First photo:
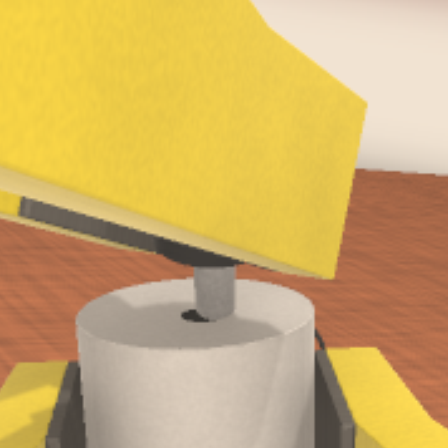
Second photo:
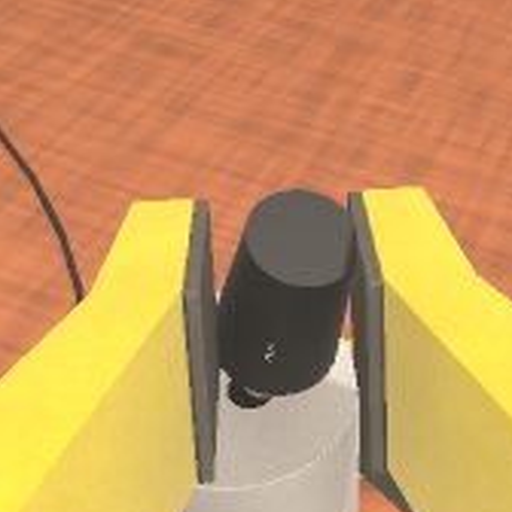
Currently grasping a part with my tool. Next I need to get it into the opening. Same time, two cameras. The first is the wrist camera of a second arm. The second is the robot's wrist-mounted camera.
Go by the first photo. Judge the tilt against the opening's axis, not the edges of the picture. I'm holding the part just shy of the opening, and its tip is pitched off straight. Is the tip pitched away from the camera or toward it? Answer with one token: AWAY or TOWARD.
AWAY
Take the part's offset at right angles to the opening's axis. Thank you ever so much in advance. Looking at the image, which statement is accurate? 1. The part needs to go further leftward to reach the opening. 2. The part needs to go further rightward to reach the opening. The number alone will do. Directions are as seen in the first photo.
1
